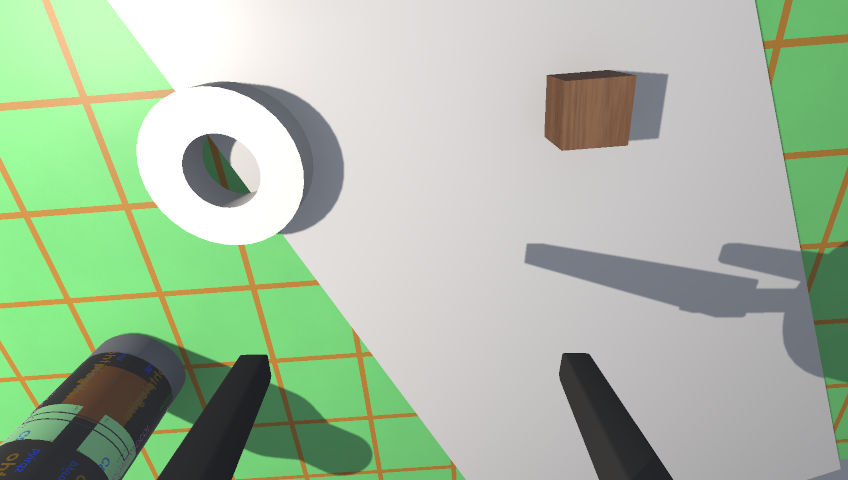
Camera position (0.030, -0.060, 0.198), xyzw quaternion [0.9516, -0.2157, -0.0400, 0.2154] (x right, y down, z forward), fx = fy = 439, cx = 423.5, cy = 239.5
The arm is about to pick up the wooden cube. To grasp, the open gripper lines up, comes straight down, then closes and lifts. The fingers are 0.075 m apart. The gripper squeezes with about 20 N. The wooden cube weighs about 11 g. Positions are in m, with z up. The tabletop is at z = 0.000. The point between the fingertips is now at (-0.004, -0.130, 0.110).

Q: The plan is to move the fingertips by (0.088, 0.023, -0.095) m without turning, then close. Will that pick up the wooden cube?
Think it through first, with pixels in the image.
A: Open fingertips: (496, 85) and (683, 86)
Their height above the table: 0.015 m
Way in: clear.
The fingers overlap it by 0.011 m from their tips.
Width at the pads: 0.026 m
Once gripped, the pads press on it head-on.
Weight: about 11 g
Center of mass: (585, 109), 0.010 m horizontally from the middle of where it's gripped
The pads can hold that.
Answer: Yes

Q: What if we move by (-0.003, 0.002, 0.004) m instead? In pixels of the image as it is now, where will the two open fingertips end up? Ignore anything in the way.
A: (251, 373) and (552, 372)

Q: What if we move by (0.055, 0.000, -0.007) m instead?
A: (464, 271) and (762, 270)
